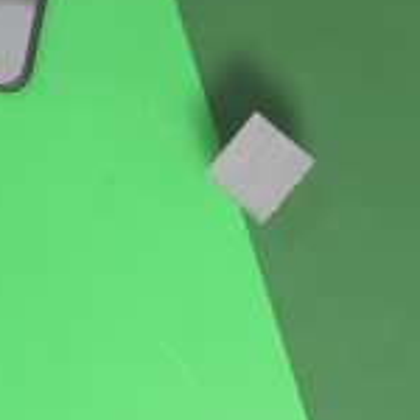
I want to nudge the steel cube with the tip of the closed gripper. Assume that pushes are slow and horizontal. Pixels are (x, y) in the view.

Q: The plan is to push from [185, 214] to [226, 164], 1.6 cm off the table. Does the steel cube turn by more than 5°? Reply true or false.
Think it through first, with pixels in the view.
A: In the view, it goes mostly up.
The center of mass is at [259, 171].
The push's line passes left of the center of mass.
Pushing up, left of the center of mass, turns it clockwise.
Answer: true
